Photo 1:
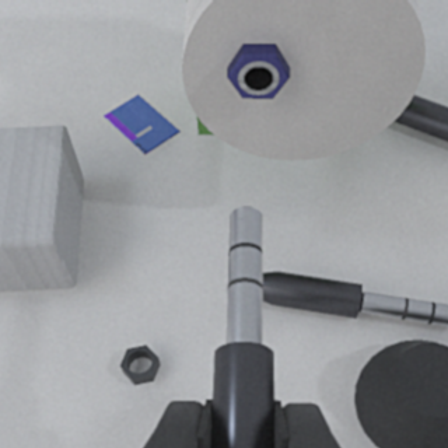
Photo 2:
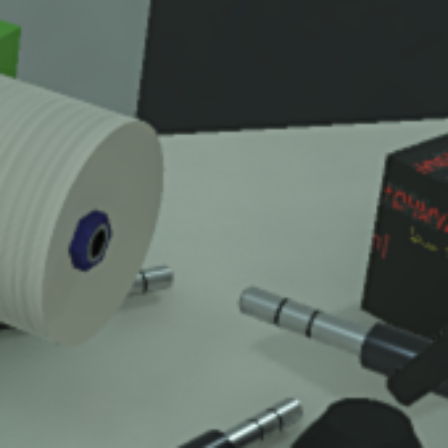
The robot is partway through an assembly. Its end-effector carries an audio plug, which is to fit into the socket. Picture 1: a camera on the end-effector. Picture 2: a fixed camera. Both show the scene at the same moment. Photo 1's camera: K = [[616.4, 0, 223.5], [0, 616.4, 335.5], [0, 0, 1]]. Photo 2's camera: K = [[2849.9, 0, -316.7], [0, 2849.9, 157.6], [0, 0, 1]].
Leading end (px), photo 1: (246, 213)
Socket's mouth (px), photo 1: (258, 78)
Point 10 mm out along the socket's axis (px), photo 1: (258, 111)
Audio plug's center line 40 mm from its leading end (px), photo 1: (243, 409)
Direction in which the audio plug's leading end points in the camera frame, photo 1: [0.03, -0.90, 0.44]
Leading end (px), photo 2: (243, 298)
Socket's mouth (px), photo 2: (97, 243)
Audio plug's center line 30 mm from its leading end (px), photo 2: (371, 344)
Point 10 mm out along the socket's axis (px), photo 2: (136, 257)
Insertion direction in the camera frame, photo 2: [-0.79, -0.30, 0.53]
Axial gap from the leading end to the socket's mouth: 37 mm
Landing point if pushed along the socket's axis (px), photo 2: (93, 243)
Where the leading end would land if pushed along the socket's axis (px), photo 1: (248, 75)

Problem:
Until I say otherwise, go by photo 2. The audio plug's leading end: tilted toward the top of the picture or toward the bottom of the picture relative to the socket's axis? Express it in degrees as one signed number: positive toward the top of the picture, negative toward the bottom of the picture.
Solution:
0.0

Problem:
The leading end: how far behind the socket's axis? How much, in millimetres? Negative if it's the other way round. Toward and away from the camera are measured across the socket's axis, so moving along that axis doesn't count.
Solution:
-2

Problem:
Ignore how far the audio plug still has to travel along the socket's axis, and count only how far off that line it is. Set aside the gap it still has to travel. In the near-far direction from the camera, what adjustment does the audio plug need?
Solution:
Move it farther from the camera.

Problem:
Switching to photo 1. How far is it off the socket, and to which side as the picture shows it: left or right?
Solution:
2 mm to the left

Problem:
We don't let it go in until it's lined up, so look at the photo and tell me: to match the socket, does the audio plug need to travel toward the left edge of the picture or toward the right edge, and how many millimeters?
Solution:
Toward the right edge, 2 mm
